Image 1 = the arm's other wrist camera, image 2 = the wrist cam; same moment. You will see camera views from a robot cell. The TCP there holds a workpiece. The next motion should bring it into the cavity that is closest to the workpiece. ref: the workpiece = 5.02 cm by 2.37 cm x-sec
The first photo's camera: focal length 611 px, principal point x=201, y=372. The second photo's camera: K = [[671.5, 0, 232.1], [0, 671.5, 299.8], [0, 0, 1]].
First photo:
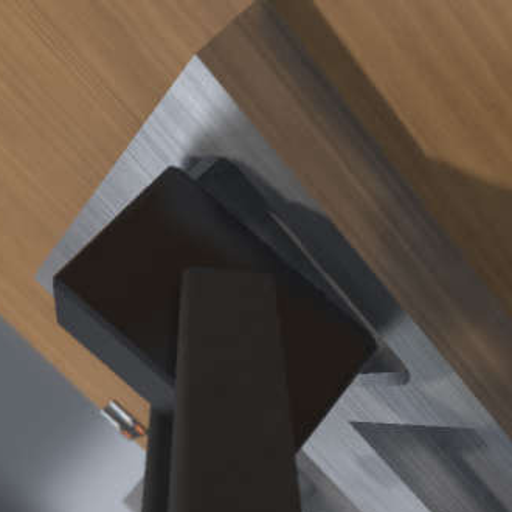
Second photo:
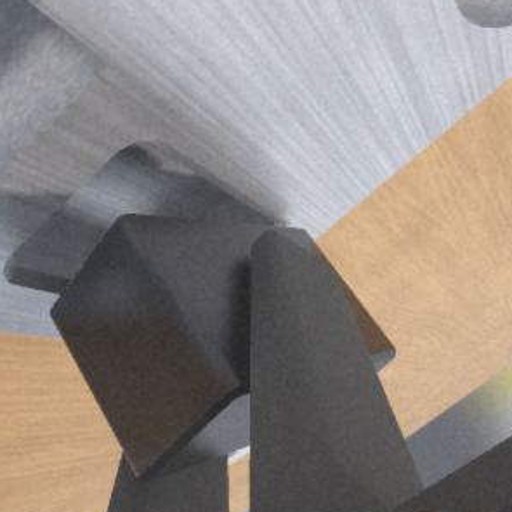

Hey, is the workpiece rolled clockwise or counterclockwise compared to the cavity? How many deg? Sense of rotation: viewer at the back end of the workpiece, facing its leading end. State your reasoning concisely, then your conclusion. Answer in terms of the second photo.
Across its leading end, its midline runs from x=156, y=302 to x=226, y=222
Matched to the cavity, that would run from x=146, y=302 to x=235, y=224
So it's rolled about 16° counterclockwise
So: Counterclockwise, 16°
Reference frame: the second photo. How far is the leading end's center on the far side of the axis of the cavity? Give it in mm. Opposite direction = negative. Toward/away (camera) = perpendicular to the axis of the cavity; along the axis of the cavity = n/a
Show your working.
The second photo: leading end at x=189, y=264, cavity at x=170, y=249
The first photo: leading end at x=259, y=275, cavity at x=282, y=287
Let g be the gap along the axis, d the offset away from the second photo's camera, and s the offset to the right in the second photo
s ≈ 1.5 mm
In the second photo it looks 4.1 mm out along the axis: 0.89 g + 0.47 d = 4.1
In the first photo it looks -4.9 mm across the axis (right is positive): -0.83 d - 0.56 s = -4.9
Solving: g = 2.0 mm, d = 4.9 mm
So: 4.9
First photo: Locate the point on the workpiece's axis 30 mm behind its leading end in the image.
x=160, y=386
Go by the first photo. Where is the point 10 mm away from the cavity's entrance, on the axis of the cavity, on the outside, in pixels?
x=252, y=322
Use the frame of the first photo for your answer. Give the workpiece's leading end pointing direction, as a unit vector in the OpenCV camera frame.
[0.63, -0.72, 0.29]
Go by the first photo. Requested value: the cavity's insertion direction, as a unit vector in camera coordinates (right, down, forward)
[0.63, -0.72, 0.29]
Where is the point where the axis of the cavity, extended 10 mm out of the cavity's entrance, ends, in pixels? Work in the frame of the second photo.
x=199, y=294
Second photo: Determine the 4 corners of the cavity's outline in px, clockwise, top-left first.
x=5, y=272, x=140, y=142, x=284, y=233, x=188, y=315
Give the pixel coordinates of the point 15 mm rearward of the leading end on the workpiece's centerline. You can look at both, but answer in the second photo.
x=233, y=330
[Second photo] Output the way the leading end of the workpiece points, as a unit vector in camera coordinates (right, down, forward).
[-0.52, -0.77, 0.36]
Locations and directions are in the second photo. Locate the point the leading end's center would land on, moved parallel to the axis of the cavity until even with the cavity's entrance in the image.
x=184, y=255
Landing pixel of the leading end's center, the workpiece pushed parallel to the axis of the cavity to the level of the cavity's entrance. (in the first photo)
x=266, y=268
